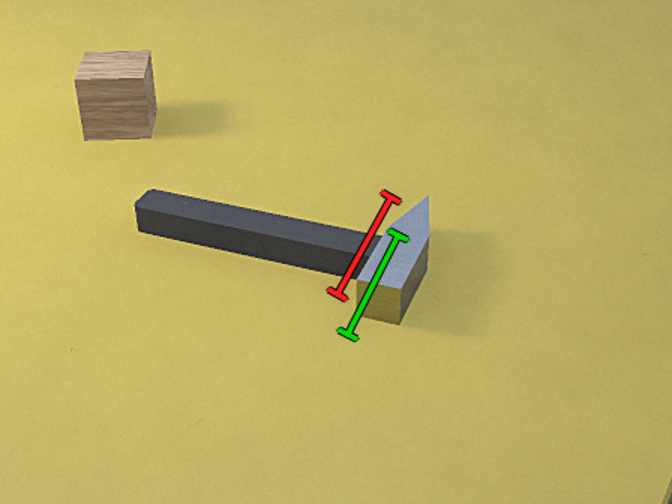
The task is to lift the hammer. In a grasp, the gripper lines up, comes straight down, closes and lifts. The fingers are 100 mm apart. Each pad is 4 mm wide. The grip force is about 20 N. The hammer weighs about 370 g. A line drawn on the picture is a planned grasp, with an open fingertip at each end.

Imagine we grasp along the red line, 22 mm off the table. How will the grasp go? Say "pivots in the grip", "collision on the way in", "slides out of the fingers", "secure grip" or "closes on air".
closes on air
